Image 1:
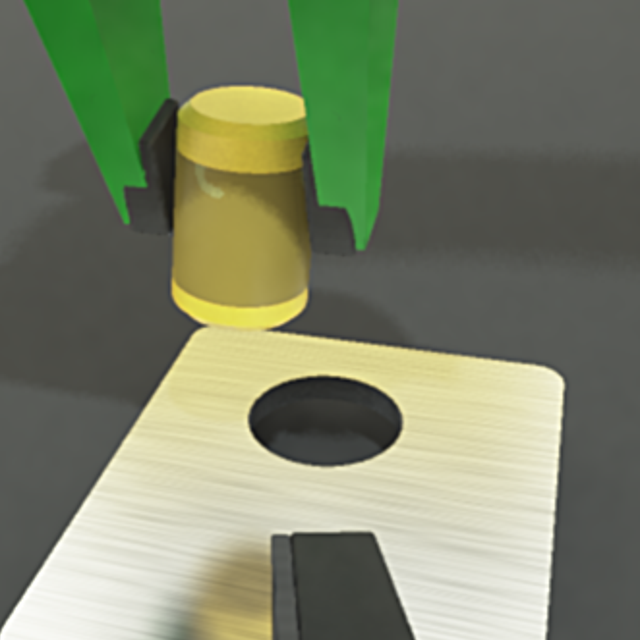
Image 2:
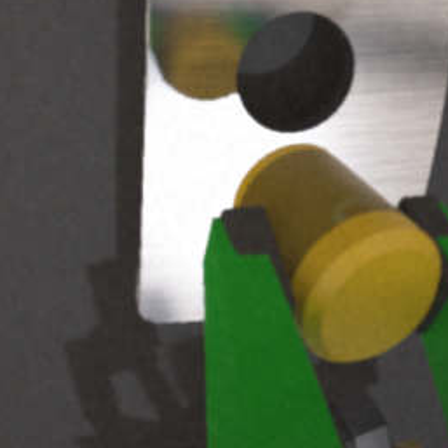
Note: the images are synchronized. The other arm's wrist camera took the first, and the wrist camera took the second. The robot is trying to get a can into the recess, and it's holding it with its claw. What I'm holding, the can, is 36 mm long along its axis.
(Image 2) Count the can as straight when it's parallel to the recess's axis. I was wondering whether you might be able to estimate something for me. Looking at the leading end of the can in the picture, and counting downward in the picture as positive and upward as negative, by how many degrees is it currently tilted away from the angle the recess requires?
+3°

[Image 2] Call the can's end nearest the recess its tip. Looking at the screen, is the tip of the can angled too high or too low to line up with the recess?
Too low

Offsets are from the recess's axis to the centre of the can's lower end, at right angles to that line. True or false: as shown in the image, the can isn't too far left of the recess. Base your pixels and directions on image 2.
False

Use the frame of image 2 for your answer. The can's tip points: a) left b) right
a

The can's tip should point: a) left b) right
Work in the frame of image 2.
b

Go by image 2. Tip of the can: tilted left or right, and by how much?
Left by 5°

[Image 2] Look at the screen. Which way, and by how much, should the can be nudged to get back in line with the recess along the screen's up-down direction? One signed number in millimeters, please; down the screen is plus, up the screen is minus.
-13 mm

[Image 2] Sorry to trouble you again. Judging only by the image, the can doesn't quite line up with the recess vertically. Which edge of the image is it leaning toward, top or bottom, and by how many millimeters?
Bottom, 13 mm

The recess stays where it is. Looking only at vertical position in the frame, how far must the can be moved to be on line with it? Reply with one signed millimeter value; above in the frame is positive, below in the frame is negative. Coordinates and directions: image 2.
+13 mm
